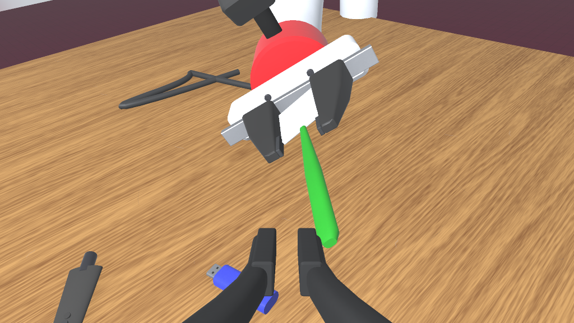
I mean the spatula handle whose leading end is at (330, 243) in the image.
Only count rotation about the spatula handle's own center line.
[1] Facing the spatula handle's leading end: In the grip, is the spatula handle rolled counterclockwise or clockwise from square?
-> Counterclockwise
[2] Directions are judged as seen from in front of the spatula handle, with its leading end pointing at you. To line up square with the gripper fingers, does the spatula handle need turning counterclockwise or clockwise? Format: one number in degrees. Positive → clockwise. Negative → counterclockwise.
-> 10
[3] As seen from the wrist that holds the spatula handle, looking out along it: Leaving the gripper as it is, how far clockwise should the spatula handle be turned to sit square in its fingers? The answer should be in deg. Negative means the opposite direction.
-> -10
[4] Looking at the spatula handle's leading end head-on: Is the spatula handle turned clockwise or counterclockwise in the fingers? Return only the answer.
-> Counterclockwise
